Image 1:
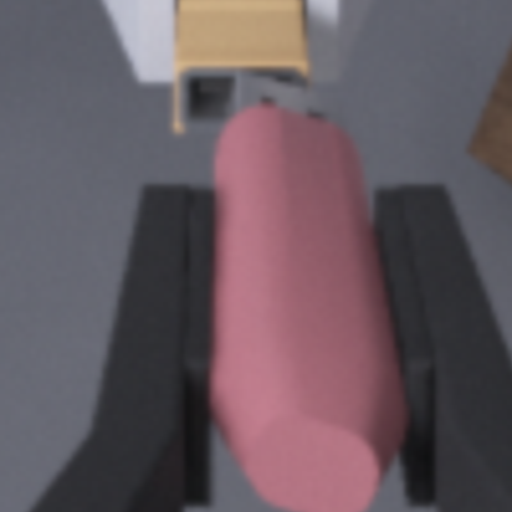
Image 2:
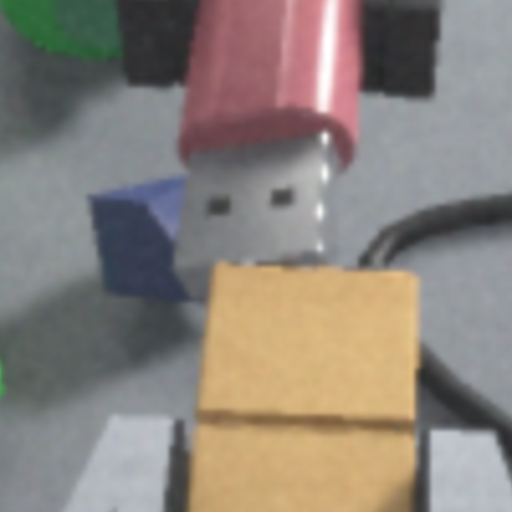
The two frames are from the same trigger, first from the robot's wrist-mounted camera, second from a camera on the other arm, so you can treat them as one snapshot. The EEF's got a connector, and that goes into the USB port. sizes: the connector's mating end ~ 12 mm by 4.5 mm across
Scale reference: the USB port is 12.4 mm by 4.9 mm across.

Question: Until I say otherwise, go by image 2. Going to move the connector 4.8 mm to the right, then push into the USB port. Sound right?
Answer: No. Swing the connector's rear end 3° further from the camera, pivoting on its tip. Twist it 17° anticlockwise, as seen from its rear end. Then make that move, and slide it straight in.
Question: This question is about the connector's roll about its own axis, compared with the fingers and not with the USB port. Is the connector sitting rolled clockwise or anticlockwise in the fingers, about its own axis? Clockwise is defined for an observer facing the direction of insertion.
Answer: clockwise
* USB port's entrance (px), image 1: [241, 98]
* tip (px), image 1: [284, 103]
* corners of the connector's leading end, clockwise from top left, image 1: [238, 67], [341, 100], [330, 140], [226, 107]
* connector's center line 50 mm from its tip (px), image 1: [310, 435]
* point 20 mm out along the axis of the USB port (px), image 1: [244, 210]
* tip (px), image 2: [253, 278]
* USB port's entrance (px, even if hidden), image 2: [314, 296]
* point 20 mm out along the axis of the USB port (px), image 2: [325, 108]
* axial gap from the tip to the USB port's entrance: 1.4 mm
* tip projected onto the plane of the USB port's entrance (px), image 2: [251, 292]
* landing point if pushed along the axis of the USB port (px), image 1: [283, 97]
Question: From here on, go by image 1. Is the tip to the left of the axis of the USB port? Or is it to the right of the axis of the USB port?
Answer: right
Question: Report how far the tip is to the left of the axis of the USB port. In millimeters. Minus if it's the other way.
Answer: -4.8
